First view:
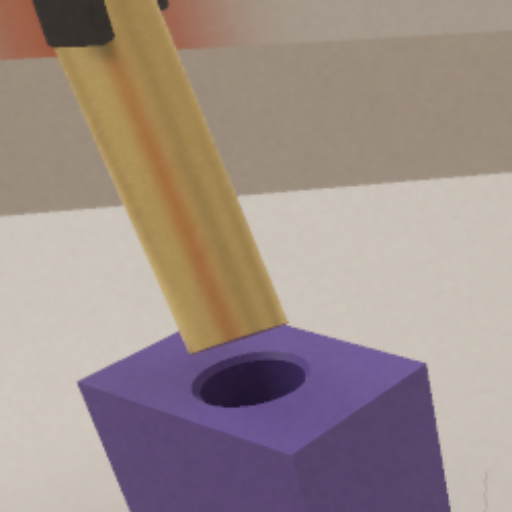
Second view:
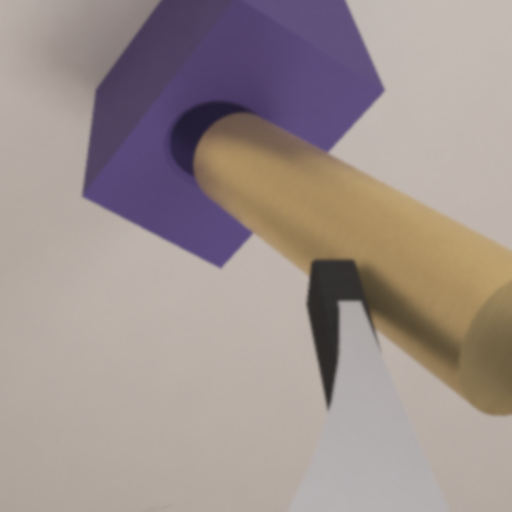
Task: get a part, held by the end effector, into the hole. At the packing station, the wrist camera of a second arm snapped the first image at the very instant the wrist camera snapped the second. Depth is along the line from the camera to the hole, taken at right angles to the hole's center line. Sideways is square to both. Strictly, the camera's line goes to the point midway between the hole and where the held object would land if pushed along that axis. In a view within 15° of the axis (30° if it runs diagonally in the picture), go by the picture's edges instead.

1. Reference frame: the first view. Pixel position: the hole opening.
[251, 378]
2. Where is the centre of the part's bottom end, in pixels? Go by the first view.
[240, 338]
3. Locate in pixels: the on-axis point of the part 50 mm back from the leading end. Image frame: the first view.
[126, 73]
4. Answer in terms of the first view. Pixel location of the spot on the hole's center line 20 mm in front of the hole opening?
[224, 281]
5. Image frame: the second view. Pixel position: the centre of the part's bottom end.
[237, 159]
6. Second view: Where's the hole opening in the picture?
[216, 146]
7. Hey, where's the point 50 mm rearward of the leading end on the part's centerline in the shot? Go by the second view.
[389, 258]
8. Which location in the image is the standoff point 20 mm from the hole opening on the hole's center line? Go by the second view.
[222, 205]
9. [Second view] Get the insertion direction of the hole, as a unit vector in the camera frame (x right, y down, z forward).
[0.00, -0.51, 0.86]
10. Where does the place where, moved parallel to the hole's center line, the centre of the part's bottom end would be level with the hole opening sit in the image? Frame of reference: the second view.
[234, 140]
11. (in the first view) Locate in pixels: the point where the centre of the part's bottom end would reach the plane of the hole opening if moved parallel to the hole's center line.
[248, 369]
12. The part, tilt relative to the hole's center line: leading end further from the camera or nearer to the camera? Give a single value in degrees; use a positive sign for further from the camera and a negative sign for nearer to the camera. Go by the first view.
-26
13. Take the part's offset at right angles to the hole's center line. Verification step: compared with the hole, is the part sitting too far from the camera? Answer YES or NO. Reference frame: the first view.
YES
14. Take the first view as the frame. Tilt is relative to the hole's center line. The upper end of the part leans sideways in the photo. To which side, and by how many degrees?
Left, 7°
